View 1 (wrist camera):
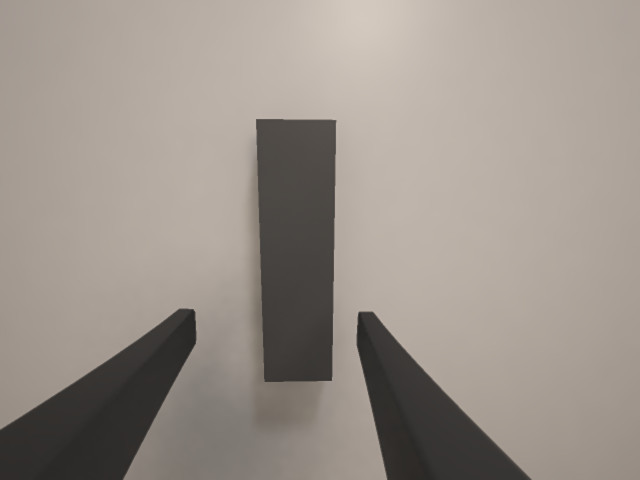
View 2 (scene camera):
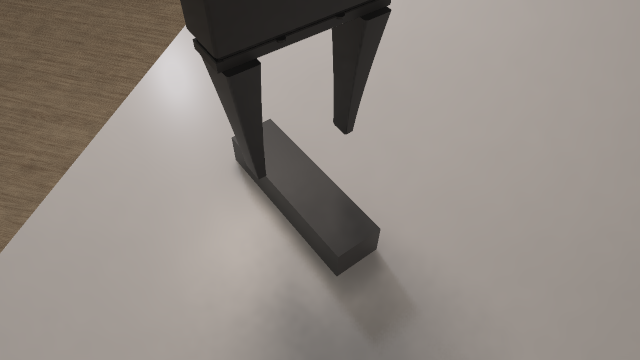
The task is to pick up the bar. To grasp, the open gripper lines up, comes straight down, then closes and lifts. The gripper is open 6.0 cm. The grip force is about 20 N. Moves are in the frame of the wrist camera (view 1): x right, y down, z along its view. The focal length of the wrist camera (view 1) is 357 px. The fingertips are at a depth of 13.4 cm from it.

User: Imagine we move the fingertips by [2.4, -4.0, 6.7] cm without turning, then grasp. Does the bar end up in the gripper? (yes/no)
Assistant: no

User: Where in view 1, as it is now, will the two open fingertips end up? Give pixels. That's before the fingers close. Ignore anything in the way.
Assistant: [280, 225] and [386, 228]

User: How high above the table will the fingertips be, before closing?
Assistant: -0.1 cm

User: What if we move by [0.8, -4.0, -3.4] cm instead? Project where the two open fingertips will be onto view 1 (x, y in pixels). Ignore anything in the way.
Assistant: [183, 209] and [399, 215]
